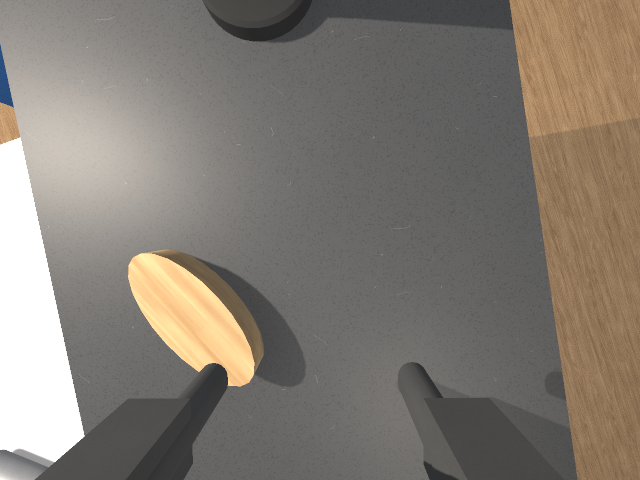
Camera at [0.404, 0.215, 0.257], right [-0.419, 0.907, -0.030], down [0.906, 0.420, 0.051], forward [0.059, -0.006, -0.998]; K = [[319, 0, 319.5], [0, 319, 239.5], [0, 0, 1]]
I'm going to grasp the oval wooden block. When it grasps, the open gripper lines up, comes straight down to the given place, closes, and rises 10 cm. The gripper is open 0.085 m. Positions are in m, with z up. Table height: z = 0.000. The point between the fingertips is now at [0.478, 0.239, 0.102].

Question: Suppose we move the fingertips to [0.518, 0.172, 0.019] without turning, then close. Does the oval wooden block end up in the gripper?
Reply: Yes

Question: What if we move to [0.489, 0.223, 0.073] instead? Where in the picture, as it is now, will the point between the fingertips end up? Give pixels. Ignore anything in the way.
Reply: [281, 360]

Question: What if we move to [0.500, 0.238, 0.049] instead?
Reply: [300, 369]
